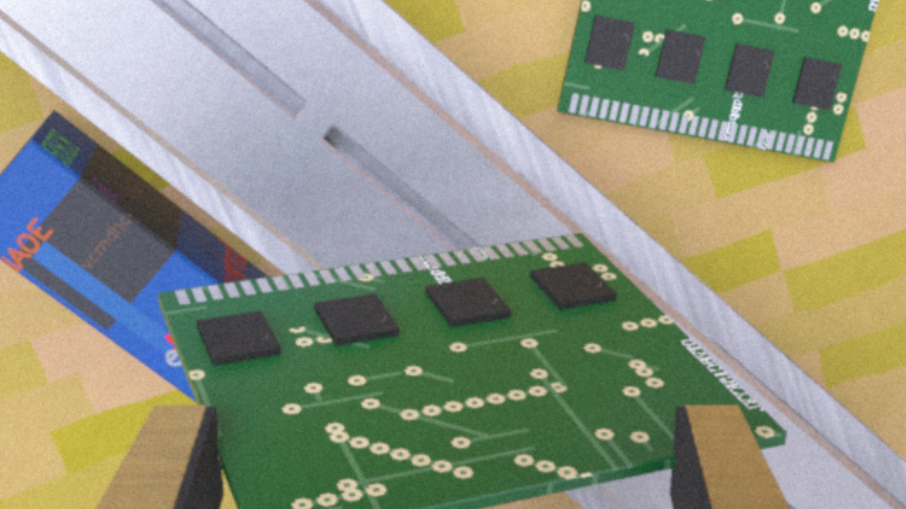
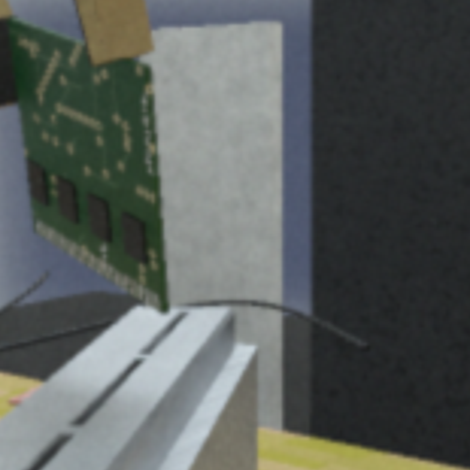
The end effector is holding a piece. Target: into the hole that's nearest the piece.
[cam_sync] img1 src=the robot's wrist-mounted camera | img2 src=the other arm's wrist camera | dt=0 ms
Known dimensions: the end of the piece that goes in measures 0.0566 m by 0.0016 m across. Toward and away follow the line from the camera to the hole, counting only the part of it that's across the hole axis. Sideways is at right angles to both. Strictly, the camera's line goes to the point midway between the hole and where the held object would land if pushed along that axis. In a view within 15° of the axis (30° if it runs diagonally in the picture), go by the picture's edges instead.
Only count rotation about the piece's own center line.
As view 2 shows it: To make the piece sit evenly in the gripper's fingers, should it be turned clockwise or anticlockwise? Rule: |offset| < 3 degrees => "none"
none
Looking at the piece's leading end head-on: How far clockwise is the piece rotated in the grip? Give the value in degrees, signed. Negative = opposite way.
-2
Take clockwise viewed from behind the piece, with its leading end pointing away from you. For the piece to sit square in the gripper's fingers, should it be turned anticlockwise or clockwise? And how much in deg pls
Anticlockwise, 2 degrees
